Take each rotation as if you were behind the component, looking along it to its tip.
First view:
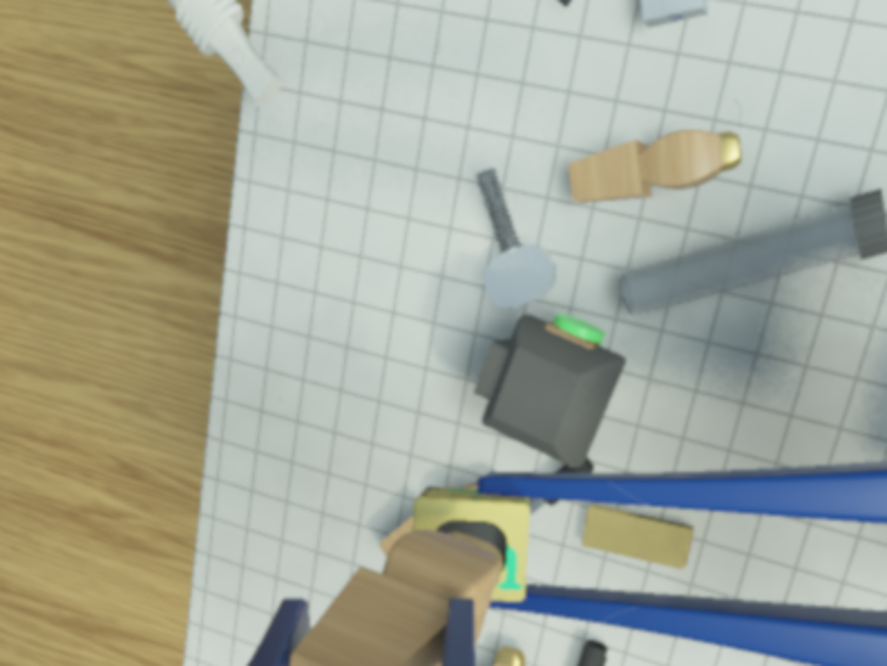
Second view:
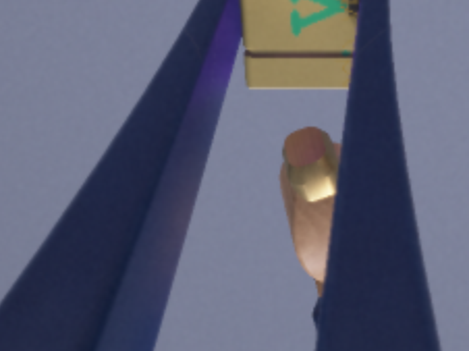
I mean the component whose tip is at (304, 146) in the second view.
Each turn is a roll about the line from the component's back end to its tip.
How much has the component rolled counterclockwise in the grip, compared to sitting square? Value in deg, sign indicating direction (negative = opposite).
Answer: -15.6
